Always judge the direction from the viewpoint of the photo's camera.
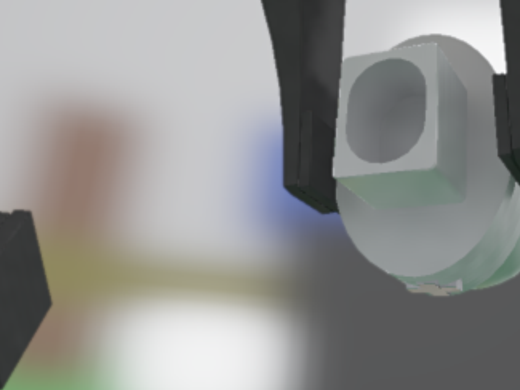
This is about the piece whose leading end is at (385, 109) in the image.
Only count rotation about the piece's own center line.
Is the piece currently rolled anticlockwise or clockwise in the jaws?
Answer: Clockwise
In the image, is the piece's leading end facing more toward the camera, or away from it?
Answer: Toward
